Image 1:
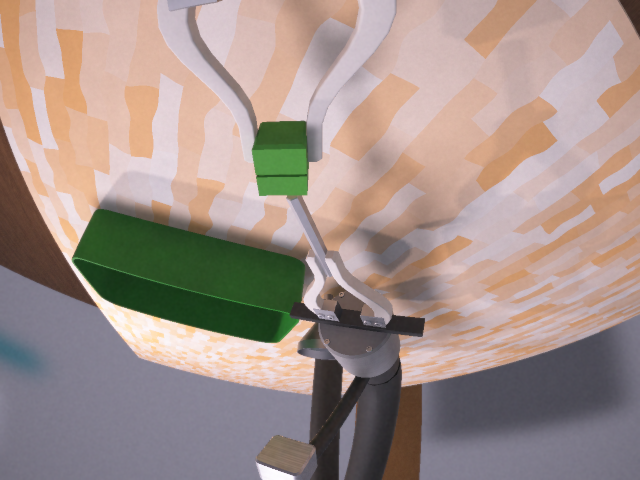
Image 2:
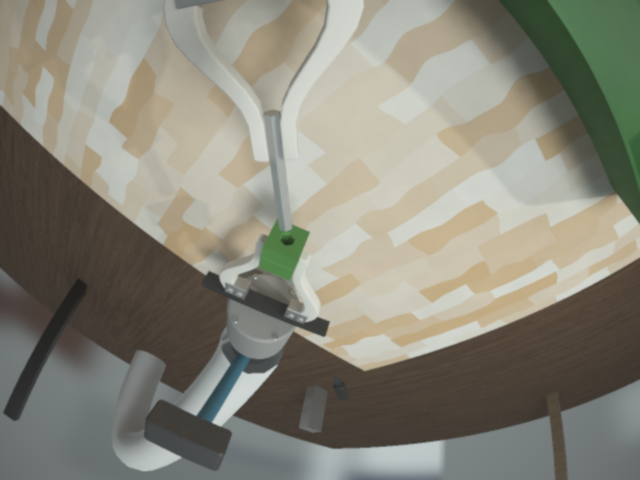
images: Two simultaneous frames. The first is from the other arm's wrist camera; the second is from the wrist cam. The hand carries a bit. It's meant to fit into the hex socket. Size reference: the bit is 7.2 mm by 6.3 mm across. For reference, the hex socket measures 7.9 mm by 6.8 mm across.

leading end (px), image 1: [292, 194]
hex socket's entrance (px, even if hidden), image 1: [285, 179]
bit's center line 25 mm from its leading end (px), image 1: [310, 230]
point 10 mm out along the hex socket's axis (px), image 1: [286, 196]
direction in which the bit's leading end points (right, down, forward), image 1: [-0.30, -0.62, -0.72]
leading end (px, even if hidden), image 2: [285, 227]
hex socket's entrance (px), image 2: [287, 238]
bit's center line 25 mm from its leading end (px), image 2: [281, 190]
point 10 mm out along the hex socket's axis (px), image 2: [291, 228]
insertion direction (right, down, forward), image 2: [-0.28, 0.56, 0.78]
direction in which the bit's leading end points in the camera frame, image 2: [0.01, 0.65, 0.76]
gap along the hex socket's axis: 9.0 mm
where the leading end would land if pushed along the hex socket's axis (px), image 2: [282, 236]
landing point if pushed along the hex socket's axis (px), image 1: [291, 179]
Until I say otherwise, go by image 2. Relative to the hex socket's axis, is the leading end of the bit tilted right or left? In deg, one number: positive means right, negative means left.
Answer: +17
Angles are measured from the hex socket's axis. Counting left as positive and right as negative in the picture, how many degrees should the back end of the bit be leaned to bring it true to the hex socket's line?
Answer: -17°
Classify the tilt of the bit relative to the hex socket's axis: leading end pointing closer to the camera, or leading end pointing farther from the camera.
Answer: closer
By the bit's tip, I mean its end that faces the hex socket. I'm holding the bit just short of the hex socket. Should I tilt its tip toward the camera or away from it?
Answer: Away from the camera.
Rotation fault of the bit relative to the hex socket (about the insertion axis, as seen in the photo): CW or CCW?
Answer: CCW
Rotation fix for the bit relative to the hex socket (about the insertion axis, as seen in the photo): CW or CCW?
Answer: CW
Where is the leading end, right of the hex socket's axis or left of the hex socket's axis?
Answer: left
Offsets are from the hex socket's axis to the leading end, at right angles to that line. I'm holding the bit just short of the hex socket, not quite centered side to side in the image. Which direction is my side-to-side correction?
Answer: Rightward.
